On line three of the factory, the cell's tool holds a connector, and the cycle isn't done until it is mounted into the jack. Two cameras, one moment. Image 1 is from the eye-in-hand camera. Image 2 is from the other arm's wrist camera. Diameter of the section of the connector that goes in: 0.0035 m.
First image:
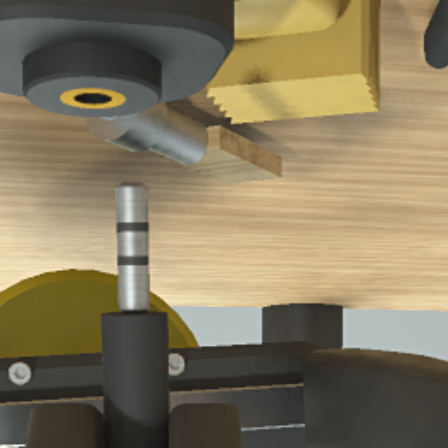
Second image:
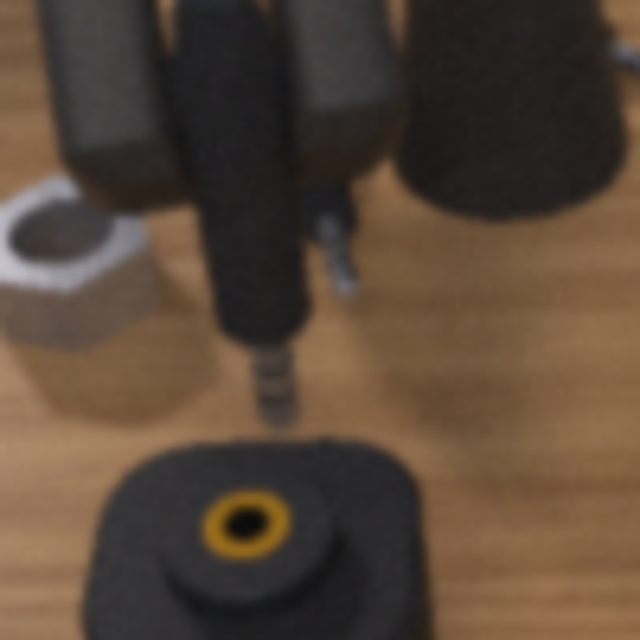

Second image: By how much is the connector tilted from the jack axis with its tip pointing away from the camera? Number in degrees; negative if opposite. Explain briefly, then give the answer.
If it were straight, the connector would be seen about 45° from end-on
It's seen about 36° from end-on
Its tail end leans 45 - 36 = 9° closer to the camera, so its tip points farther from the camera
Answer: 9

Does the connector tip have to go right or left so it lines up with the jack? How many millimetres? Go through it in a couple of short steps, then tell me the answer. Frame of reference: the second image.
Tip at (280, 417), jack at (246, 524)
Gap along the axis ≈ 9.5 mm
Pushed straight in, it lands at (293, 496)
Its miss has a component of 51.8 px right
Scale that way ≈ 12.0 px/mm
Offset = 51.8 / 12.0 = 4.3 mm
Answer: left, 4.3 mm

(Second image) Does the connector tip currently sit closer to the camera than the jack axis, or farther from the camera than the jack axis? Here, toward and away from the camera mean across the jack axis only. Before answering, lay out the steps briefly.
The second image: tip at (280, 417), jack at (246, 524)
The first image: tip at (131, 182), jack at (92, 98)
Let g be the gap along the axis, d the offset away from the second image's camera, and s the offset to the right in the second image
s ≈ 4.3 mm
In the second image it looks 7.8 mm out along the axis: 0.67 g + 0.74 d - 0.02 s = 7.8
In the first image it looks 8.4 mm out along the axis: 0.96 g - 0.29 d - 0.03 s = 8.4
Solving: g = 9.5 mm, d = 2.1 mm
Answer: farther
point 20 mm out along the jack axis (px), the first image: (94, 283)
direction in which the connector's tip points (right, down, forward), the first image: [-0.01, -0.97, -0.24]
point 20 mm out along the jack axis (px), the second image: (211, 349)
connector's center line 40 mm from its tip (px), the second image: (223, 58)
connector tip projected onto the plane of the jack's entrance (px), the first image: (130, 92)

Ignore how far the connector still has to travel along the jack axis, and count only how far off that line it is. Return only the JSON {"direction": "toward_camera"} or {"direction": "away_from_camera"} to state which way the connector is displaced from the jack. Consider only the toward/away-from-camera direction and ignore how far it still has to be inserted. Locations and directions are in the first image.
{"direction": "toward_camera"}

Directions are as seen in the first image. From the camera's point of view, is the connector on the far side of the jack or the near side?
The near side
